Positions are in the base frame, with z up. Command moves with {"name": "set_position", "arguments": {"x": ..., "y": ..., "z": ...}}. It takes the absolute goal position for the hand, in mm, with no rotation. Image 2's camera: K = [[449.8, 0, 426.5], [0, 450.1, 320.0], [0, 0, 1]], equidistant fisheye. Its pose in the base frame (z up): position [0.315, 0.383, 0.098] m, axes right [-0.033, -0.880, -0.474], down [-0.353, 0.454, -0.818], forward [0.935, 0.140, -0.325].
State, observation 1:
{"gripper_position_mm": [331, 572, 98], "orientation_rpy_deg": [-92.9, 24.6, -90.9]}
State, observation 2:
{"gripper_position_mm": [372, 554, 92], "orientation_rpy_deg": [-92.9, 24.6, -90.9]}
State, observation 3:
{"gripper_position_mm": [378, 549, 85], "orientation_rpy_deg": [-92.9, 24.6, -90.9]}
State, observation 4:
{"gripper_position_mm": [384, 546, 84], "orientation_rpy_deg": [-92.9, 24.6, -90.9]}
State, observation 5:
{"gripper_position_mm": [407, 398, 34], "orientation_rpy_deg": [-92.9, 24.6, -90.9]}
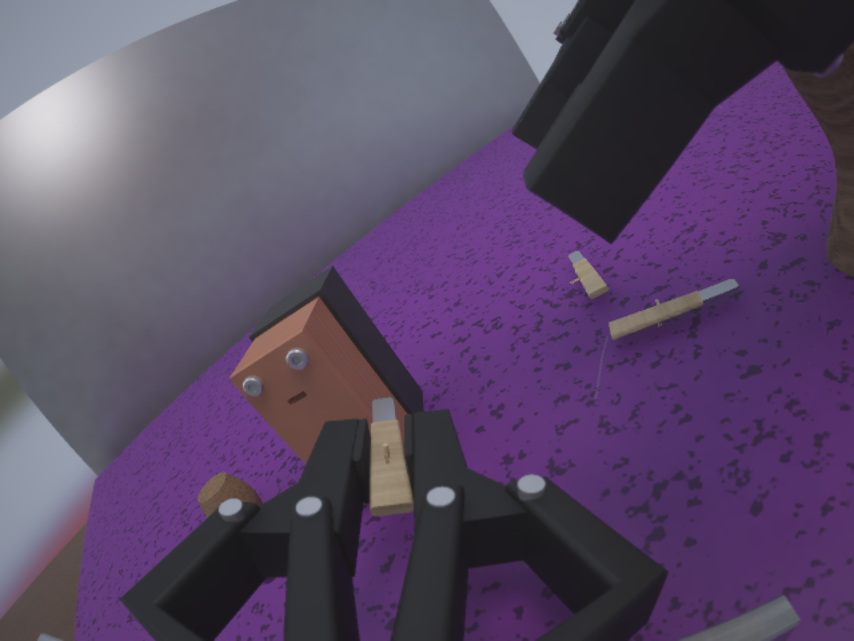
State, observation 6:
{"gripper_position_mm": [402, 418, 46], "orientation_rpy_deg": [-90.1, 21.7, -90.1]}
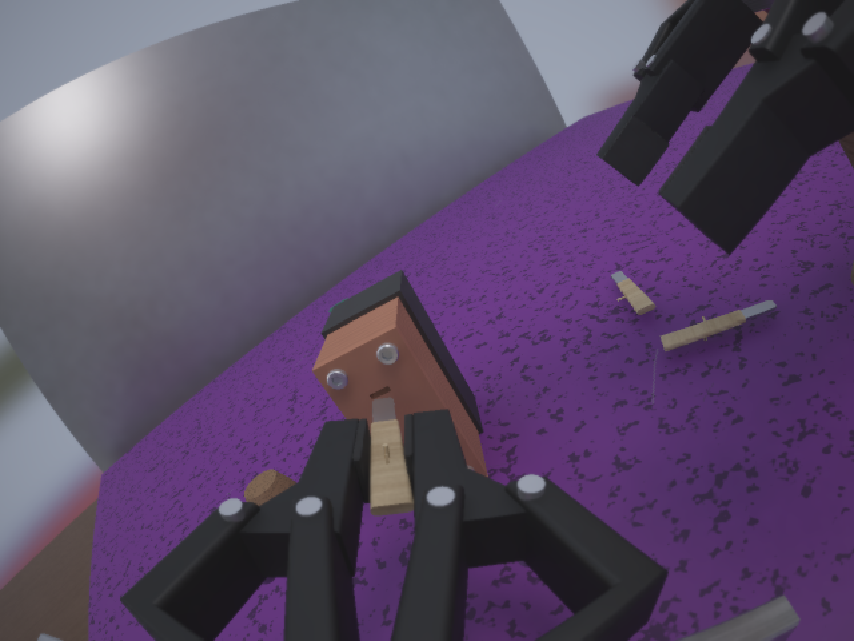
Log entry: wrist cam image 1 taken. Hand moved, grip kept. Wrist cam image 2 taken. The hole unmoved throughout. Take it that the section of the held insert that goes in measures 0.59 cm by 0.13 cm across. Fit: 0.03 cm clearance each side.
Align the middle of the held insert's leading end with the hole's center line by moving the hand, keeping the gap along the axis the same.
{"name": "set_position", "arguments": {"x": 402, "y": 419, "z": 46}}

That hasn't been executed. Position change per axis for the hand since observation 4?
[18, -128, -38]

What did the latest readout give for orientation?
[-90.1, 21.7, -90.1]

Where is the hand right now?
[402, 418, 46]
